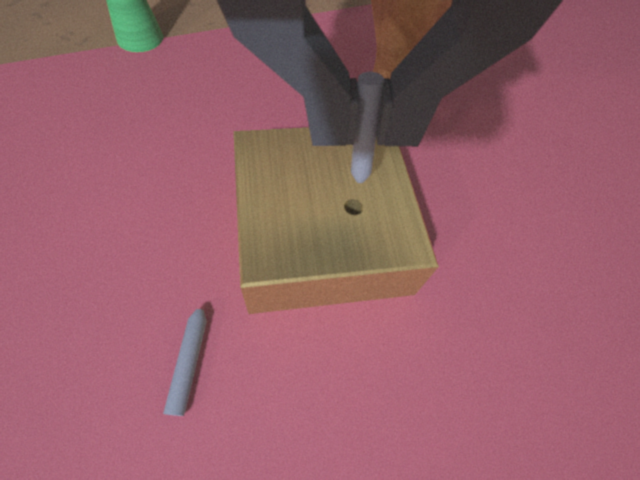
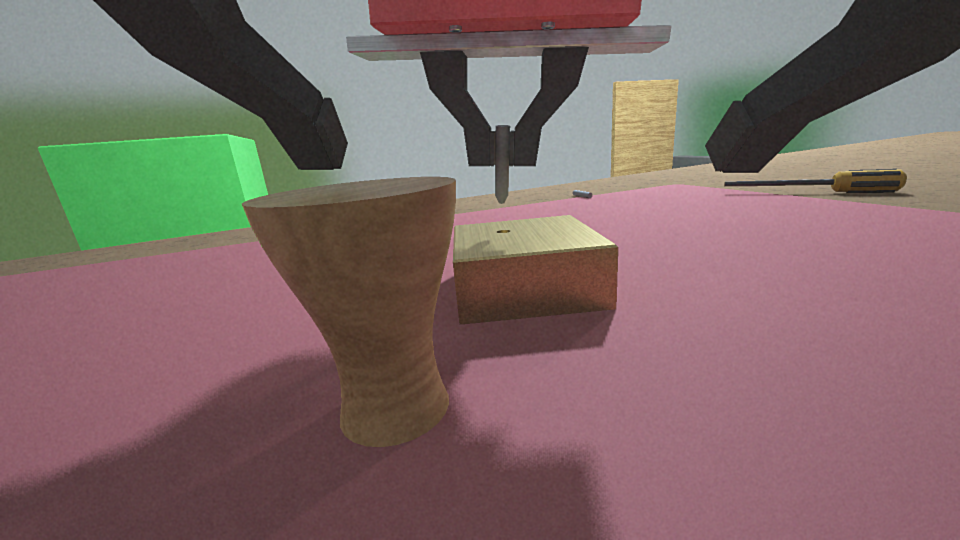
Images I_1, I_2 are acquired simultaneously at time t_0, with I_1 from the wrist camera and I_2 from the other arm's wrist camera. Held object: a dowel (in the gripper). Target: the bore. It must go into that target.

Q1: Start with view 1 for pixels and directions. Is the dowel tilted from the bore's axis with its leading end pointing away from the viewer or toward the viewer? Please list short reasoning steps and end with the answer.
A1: Leading end at (360, 180)
30 mm back along its center line: (368, 97)
If it were straight, that would be at (380, 107)
The difference has a component of 8.7 px away from the viewer
At about 2.59 px/mm, that's 8.7 / 2.59 = 3.4 mm
Its top leans asin(3.4 / 30) = 7° that way, so its leading end points toward the viewer
So: Toward
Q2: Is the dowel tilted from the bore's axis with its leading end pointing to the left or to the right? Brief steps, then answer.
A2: Leading end at (360, 180)
30 mm back along its center line: (368, 97)
If it were straight, that would be at (380, 107)
The difference has a component of 13.6 px to the left
At about 3.82 px/mm, that's 13.6 / 3.82 = 3.6 mm
Its top leans asin(3.6 / 30) = 7° that way, so its leading end points to the right
So: Right
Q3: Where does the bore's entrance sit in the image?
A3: (353, 207)
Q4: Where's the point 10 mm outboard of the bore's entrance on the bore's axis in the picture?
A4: (358, 190)
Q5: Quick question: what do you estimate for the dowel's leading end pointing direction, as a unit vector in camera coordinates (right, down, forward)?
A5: [0.01, 0.60, 0.80]
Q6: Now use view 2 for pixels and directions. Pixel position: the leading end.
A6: (501, 202)
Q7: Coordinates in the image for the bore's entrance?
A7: (503, 231)
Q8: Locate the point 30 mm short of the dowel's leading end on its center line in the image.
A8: (502, 138)
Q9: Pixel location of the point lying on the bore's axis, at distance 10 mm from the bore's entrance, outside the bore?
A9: (502, 211)
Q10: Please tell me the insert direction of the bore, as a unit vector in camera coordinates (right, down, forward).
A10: [0.08, 0.94, 0.32]
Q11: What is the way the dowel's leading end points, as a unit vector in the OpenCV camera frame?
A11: [0.01, 0.89, 0.45]
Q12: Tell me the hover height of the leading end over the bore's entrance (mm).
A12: 14.4 mm
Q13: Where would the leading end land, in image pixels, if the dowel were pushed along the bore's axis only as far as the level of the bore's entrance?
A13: (503, 231)
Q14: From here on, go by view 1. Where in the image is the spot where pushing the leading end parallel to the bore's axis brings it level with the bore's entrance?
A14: (353, 205)
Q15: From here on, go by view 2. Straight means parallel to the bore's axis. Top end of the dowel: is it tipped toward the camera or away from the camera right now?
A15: toward
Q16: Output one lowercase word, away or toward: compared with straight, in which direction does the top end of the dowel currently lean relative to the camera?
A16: toward
